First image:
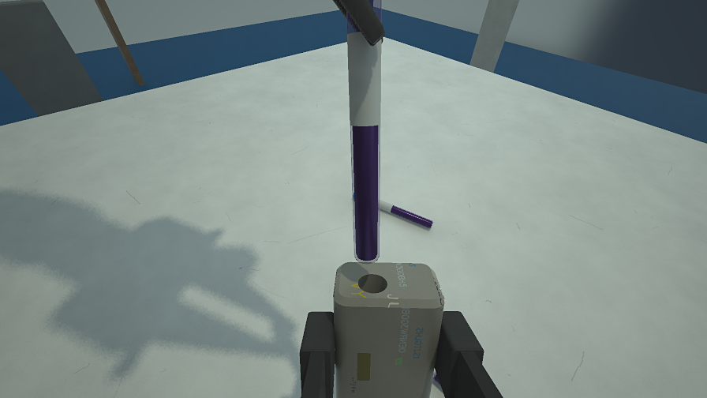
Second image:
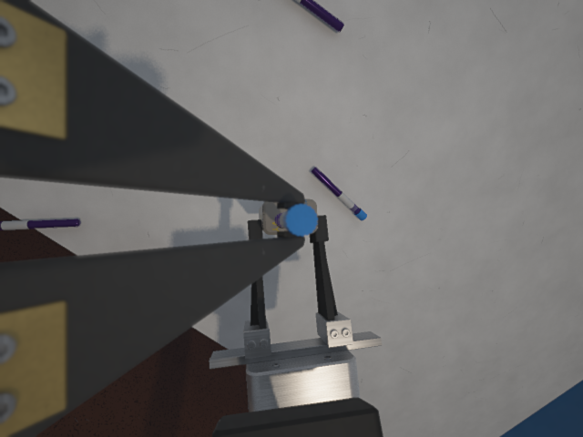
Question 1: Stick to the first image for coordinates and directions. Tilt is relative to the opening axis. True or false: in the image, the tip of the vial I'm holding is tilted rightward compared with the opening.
True
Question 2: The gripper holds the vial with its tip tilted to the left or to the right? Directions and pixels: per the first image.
The tip is tilted to the right.
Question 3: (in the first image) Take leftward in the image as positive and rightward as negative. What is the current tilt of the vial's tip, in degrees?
-1.8°
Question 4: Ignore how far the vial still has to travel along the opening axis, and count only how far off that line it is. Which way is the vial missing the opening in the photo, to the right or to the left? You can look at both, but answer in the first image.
It's missing it to the left.
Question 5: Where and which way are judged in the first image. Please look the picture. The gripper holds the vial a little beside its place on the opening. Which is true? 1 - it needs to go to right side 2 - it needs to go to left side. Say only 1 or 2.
1
